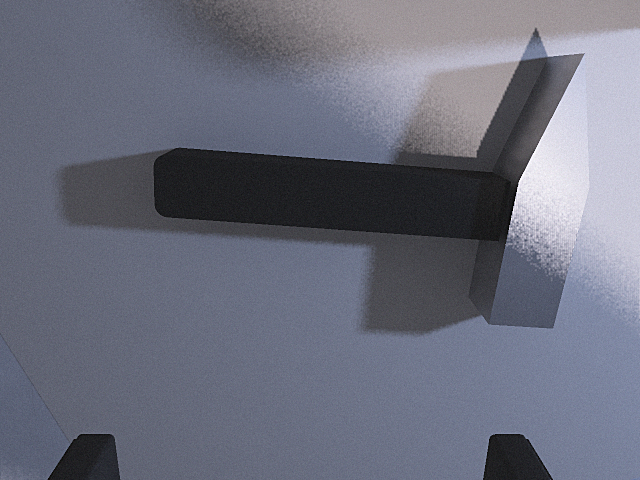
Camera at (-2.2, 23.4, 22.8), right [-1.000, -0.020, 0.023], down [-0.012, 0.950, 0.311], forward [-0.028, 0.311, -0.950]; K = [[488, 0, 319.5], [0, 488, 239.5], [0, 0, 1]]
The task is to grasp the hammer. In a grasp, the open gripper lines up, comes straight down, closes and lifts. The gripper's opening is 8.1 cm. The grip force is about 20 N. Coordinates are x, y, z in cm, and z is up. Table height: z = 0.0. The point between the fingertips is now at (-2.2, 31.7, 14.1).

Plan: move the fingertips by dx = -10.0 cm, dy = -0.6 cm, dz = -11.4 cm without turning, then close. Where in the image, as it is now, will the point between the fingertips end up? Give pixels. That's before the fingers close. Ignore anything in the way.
(530, 264)

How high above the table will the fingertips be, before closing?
2.7 cm

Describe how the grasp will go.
It's held firmly, and lifts cleanly.
